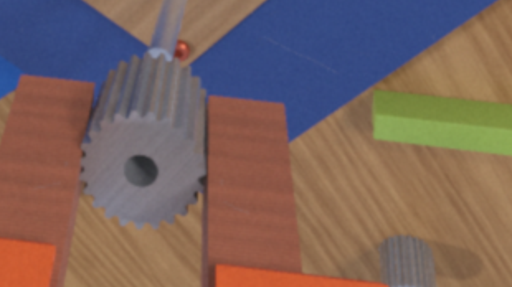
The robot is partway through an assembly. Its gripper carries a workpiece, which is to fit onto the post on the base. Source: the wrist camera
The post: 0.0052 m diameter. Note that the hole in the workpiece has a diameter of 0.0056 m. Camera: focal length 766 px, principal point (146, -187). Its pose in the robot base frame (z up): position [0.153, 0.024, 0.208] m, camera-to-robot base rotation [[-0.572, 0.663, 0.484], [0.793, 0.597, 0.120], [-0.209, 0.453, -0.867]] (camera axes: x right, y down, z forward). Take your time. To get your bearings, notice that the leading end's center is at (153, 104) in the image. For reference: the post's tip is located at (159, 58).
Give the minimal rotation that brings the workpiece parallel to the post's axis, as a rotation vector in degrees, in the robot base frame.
[-7, 19, 0]
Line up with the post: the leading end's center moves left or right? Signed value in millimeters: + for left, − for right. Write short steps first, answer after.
Leading end at (153, 104), post at (159, 58)
Gap along the axis ≈ 12.6 mm
Pushed straight on, it lands at (166, 54)
Its miss has a component of 5.9 px right
Scale that way ≈ 5.06 px/mm
Offset = 5.9 / 5.06 = 1.2 mm
Final answer: 1.2
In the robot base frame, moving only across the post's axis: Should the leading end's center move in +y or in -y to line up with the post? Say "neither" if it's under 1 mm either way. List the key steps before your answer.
Move right ≈ -1.2 mm, along [-0.43, 0.90, 0.00]
Move away from the camera ≈ 1.5 mm, along [0.90, 0.43, 0.00]
y: -1.2 × 0.9 + 1.5 × 0.43 = -0.4 mm
Final answer: neither
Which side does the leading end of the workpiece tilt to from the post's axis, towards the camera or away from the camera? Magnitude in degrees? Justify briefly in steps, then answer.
Leading end at (153, 104)
20 mm back along its center line: (141, 169)
If it were straight, that would be at (128, 200)
The difference has a component of 27.1 px towards the camera
At about 4.0 px/mm, that's 27.1 / 4.0 = 6.8 mm
Its rear end leans asin(6.8 / 20) = 20° that way, so its leading end points away from the camera
Final answer: 20° away
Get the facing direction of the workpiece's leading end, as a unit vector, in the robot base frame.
[0.32, 0.12, -0.94]
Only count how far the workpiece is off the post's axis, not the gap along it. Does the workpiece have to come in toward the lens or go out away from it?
out
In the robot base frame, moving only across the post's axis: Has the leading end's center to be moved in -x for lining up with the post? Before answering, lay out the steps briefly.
Move right ≈ -1.2 mm, along [-0.43, 0.90, 0.00]
Move away from the camera ≈ 1.5 mm, along [0.90, 0.43, 0.00]
x: -1.2 × -0.43 + 1.5 × 0.9 = 1.9 mm
Final answer: No
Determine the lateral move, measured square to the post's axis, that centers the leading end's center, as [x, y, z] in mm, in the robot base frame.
[1.8, -0.4, 0.0]
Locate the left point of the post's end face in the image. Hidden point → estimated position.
(146, 54)
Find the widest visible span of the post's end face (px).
26
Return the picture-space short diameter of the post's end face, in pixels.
19
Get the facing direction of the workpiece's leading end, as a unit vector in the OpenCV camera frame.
[0.11, -0.14, 0.98]
